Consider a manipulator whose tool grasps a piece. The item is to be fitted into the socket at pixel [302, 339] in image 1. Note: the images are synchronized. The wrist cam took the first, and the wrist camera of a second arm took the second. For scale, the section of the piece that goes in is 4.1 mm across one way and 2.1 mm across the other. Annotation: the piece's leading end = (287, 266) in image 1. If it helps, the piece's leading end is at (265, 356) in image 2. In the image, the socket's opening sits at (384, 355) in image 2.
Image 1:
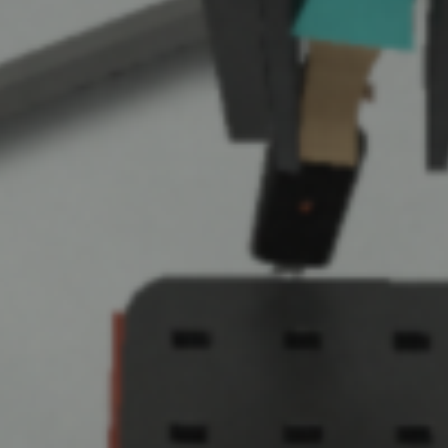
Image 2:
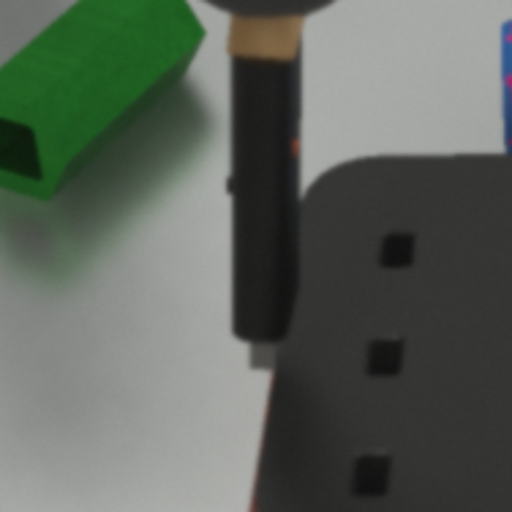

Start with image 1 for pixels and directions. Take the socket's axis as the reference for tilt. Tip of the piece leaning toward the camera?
No

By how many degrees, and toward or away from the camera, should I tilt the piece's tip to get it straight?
5 degrees, toward the camera.

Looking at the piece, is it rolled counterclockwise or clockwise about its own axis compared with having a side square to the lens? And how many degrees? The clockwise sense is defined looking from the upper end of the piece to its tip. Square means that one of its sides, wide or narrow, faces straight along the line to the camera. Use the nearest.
Unclear from this view: somewhere between 3 deg clockwise and 33 deg counterclockwise. A closer look or another angle would help.

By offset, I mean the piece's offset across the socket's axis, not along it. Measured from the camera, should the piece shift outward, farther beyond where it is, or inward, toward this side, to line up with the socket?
Inward

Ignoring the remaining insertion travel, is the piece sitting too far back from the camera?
Yes.

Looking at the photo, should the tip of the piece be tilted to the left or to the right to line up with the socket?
To the right.

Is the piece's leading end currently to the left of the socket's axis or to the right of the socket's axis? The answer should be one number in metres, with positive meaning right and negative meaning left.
-0.0021

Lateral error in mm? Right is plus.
-2.1 mm

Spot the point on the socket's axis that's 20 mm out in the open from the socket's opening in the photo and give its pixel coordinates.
(305, 250)

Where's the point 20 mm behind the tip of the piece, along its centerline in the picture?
(307, 183)

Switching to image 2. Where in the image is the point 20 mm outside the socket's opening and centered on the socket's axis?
(365, 153)

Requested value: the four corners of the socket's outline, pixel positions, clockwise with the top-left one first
(370, 337), (402, 336), (398, 374), (365, 374)

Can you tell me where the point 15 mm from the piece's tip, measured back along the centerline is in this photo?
(266, 194)

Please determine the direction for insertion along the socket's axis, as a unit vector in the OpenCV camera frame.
[0.04, 0.76, 0.65]

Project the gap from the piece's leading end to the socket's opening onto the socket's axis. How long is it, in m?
0.0016 m

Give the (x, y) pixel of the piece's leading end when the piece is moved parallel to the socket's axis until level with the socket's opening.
(267, 371)

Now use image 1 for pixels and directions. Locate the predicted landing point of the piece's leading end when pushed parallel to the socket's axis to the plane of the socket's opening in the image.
(287, 273)

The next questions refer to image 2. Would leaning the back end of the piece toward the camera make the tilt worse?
No
